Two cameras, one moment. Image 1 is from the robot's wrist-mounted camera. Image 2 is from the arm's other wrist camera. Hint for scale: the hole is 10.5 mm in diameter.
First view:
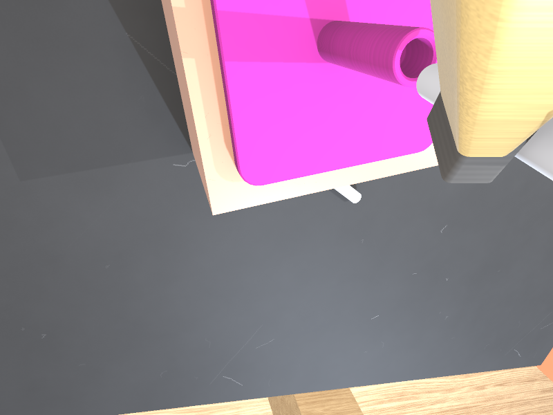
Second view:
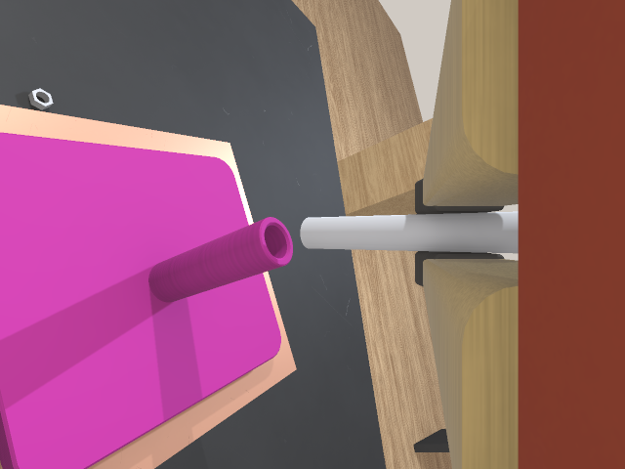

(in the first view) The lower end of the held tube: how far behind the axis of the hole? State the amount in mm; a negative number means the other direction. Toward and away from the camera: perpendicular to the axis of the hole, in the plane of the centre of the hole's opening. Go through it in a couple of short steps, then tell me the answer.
The first view: leading end at (434, 82), hole at (418, 58)
The second view: leading end at (309, 233), hole at (277, 240)
Let g be the gap along the axis, d the offset away from the first view's camera, and s the offset downward in the first view
s ≈ 4.7 mm
In the first view it looks 5.7 mm out along the axis: 0.6 g + 0.8 d - 0.03 s = 5.7
In the second view it looks 1.0 mm across the axis (down is positive): -0.91 d + 0.41 s = 1.0
Solving: g = 8.4 mm, d = 1.0 mm
Answer: 1.0

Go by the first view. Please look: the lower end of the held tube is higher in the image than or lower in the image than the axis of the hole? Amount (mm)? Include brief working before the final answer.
Leading end at (434, 82), hole at (418, 58)
Gap along the axis ≈ 8.4 mm
Pushed straight in, it lands at (415, 77)
Its miss has a component of 18.7 px toward the bottom of the picture
Scale that way ≈ 3.98 px/mm
Offset = 18.7 / 3.98 = 4.7 mm
Answer: Lower, 4.7 mm

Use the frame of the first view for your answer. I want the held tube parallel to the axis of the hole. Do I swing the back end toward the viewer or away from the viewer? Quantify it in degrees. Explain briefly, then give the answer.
If it were straight, the held tube would be seen about 40° from end-on
It's seen about 24° from end-on
Its back end leans 40 - 24 = 16° toward the viewer, so its leading end points away from the viewer
Answer: Away, 16°

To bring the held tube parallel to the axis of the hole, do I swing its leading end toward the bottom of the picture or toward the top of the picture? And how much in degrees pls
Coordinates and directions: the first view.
Down, 4°
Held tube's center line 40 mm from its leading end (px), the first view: (521, 125)
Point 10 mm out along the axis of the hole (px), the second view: (304, 231)
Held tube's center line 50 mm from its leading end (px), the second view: (490, 232)
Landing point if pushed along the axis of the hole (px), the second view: (287, 240)
